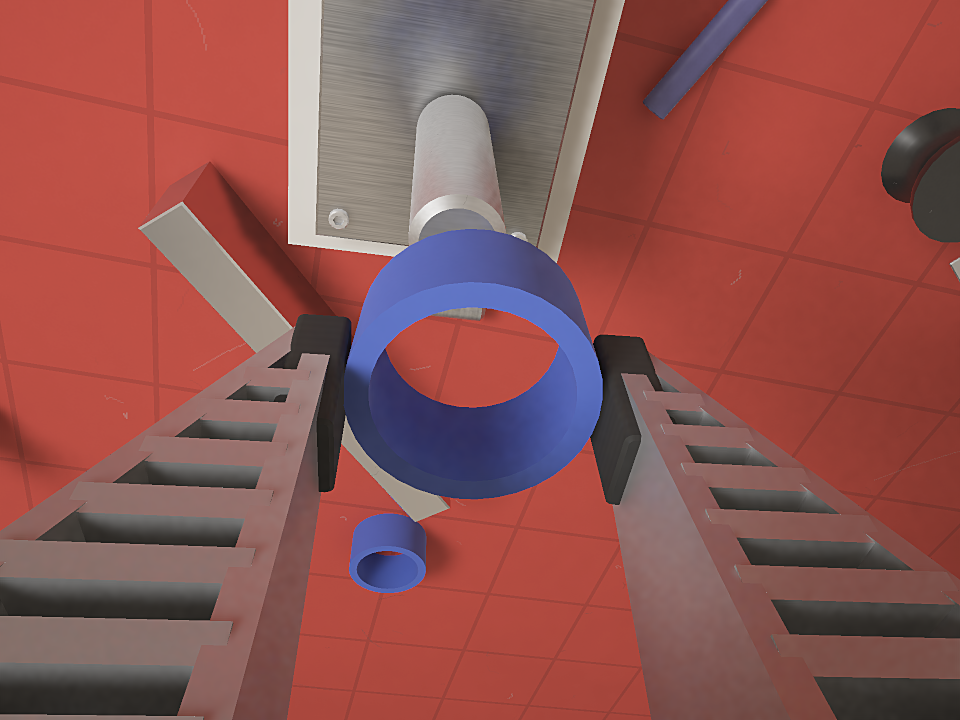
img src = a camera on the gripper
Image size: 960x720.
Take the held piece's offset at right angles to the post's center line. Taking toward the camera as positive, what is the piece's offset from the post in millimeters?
-9 mm
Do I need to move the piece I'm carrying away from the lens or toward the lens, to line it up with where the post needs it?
I need to move it toward the lens.
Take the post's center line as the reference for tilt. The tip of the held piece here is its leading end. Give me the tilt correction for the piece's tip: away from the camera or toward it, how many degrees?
Toward the camera, 7°
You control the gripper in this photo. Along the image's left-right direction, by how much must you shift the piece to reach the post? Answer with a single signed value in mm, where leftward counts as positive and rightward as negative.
+1 mm
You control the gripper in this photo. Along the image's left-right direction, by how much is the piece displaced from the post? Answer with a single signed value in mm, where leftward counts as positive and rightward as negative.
-1 mm
